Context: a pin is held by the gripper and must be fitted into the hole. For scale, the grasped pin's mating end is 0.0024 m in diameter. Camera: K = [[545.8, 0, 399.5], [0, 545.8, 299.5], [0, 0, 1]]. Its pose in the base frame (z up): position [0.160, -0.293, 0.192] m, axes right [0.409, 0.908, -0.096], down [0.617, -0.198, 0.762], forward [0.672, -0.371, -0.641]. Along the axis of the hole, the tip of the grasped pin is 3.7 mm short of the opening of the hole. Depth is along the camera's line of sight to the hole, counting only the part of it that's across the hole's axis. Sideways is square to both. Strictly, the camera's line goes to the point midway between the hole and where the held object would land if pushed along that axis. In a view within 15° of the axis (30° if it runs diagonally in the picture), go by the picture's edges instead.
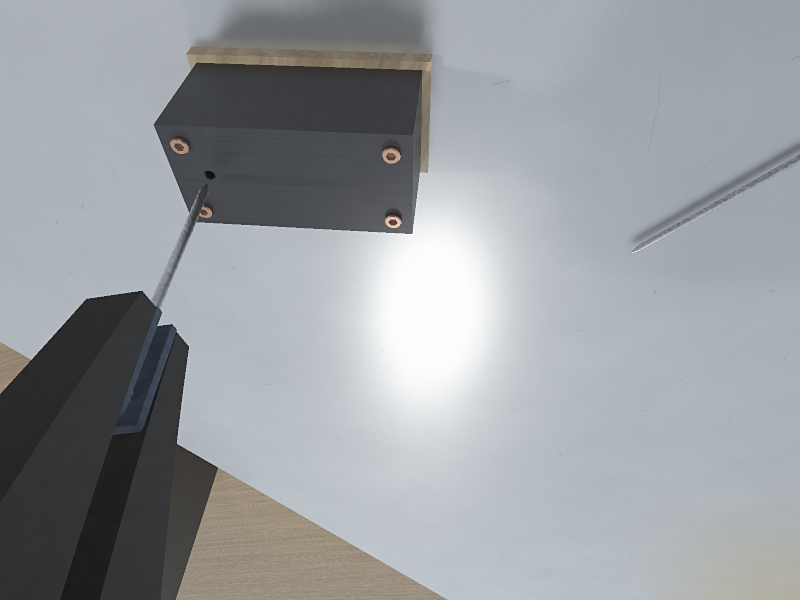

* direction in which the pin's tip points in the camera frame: [-0.04, -0.67, 0.74]

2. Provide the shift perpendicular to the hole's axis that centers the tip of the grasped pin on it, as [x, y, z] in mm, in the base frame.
[-0.2, -0.4, 0.0]
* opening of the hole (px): (209, 175)
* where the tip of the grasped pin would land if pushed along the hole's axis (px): (211, 175)
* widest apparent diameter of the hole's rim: 11 px
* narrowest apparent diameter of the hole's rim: 7 px

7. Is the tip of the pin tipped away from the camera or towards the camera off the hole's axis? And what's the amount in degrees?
11° away

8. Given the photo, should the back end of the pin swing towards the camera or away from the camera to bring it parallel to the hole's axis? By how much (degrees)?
11° away

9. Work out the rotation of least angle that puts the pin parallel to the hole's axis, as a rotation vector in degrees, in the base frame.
[10, 4, 0]
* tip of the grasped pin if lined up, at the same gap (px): (205, 183)

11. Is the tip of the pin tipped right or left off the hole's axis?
left

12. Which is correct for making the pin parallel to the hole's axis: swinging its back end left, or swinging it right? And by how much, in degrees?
2° left
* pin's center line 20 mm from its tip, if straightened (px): (181, 234)
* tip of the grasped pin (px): (207, 184)
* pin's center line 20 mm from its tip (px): (189, 226)
